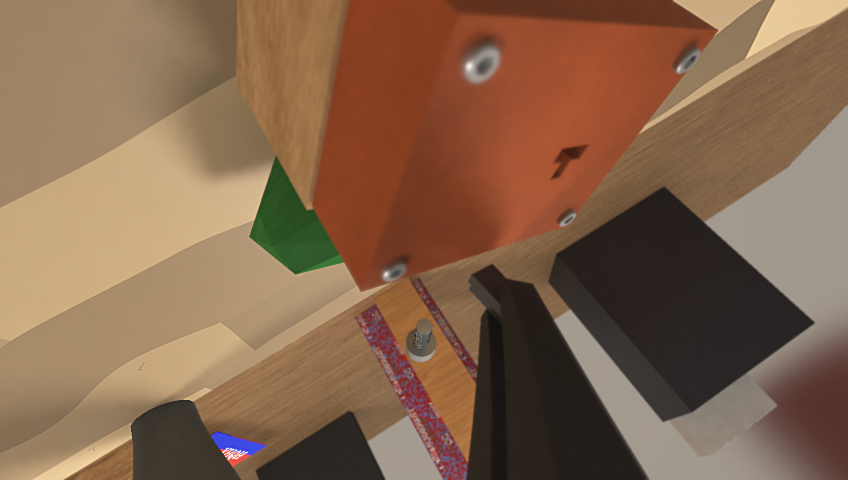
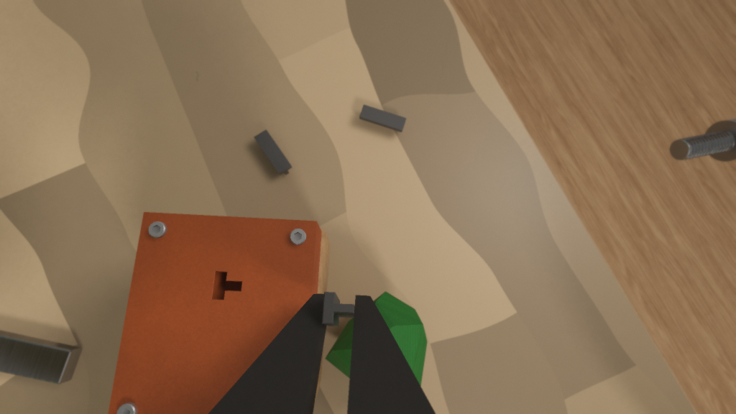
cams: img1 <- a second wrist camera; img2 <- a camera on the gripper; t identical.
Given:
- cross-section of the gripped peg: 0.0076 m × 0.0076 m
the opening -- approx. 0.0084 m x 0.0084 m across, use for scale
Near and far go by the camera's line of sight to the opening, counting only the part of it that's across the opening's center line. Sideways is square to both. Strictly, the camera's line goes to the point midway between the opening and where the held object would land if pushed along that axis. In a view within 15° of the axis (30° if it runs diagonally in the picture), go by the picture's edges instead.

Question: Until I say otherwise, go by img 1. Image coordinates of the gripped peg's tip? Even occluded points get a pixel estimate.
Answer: [476, 277]
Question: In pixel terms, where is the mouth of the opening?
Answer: [565, 163]
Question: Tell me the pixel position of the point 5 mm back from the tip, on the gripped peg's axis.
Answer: [489, 292]
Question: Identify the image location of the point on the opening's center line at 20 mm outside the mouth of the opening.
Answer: [635, 233]
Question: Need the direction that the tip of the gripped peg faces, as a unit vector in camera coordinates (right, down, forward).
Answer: [-0.62, -0.67, 0.41]
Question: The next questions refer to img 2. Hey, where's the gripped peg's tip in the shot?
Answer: [342, 313]
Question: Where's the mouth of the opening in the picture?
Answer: [227, 285]
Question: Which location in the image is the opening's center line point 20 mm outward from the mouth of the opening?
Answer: [202, 285]
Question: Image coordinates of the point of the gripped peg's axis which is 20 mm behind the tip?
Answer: [339, 309]
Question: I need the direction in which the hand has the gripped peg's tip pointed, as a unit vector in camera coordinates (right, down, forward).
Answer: [-0.02, 0.33, 0.94]
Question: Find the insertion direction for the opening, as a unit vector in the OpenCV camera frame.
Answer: [-0.06, 0.21, 0.98]
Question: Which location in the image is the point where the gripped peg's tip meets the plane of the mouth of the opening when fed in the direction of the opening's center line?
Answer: [342, 313]
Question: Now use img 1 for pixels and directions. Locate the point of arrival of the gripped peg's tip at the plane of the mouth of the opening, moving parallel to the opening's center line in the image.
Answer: [474, 275]
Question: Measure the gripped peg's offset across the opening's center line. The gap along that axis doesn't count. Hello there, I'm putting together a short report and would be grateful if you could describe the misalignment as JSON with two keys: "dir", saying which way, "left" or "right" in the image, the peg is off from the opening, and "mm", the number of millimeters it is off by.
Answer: {"dir": "left", "mm": 31.6}
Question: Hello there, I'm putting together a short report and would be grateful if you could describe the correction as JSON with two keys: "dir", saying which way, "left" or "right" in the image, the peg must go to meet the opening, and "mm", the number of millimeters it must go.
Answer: {"dir": "right", "mm": 31.6}
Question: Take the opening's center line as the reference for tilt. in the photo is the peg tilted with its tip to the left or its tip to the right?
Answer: left
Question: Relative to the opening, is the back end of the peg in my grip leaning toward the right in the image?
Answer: Yes
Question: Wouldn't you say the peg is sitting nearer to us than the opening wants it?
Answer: No
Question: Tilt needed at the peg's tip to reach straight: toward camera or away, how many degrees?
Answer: Away, 4°
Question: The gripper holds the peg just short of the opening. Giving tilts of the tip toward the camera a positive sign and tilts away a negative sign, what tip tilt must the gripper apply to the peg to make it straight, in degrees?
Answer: -4°
